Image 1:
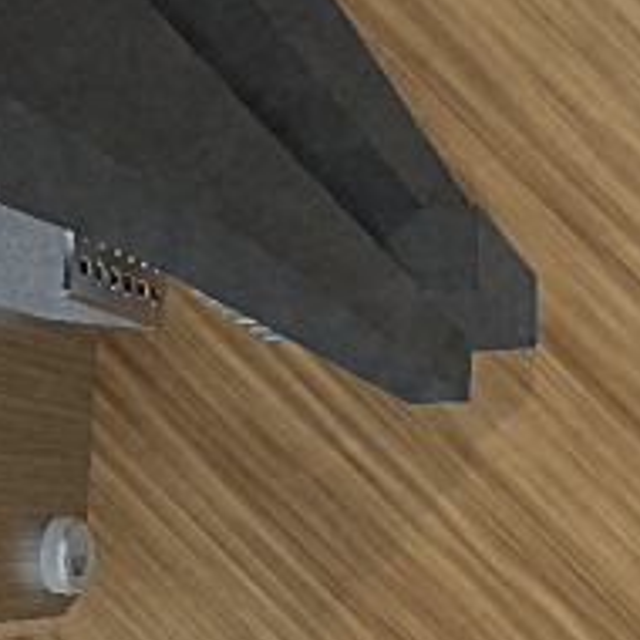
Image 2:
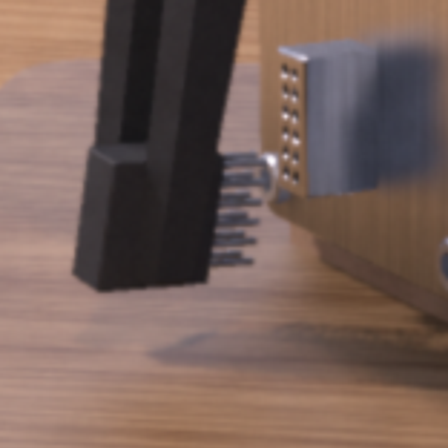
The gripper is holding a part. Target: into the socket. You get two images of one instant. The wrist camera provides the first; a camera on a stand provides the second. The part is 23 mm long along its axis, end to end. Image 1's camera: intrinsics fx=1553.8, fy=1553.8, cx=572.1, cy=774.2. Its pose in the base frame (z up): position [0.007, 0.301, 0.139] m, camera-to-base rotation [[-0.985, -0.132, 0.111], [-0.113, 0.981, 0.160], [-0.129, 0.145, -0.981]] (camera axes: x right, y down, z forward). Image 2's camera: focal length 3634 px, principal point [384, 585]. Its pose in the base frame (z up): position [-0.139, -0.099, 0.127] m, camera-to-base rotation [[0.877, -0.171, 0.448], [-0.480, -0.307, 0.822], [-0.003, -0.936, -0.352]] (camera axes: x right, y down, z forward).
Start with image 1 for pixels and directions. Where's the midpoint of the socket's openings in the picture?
[123, 265]
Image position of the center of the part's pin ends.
[233, 298]
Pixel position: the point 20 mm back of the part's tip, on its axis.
[471, 283]
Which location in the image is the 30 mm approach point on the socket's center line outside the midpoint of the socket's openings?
[518, 304]
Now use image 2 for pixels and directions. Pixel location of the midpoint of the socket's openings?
[290, 123]
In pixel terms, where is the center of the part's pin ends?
[253, 208]
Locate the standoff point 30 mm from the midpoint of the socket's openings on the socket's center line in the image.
[63, 152]
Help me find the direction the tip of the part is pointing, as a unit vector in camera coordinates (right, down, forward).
[0.80, -0.12, 0.59]
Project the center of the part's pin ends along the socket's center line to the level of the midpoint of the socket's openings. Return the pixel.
[289, 203]
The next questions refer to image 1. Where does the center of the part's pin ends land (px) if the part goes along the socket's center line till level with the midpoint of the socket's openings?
[174, 292]
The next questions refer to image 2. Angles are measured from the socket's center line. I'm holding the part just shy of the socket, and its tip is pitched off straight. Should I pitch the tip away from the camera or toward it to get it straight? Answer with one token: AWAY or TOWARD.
TOWARD
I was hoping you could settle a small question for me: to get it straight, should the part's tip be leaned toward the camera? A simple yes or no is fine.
Yes
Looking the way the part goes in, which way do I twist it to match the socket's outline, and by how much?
Counterclockwise, 7.8°
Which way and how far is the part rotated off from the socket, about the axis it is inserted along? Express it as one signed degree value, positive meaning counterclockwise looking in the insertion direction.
-7.8°
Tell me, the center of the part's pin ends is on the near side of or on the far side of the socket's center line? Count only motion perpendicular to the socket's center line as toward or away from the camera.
Far side
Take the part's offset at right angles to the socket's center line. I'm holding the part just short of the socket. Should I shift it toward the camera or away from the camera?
I should shift it toward the camera.
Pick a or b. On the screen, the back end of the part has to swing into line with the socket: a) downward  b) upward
a
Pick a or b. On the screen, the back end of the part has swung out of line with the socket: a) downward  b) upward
b
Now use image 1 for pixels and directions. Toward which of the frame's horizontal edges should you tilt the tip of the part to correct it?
Toward the top edge
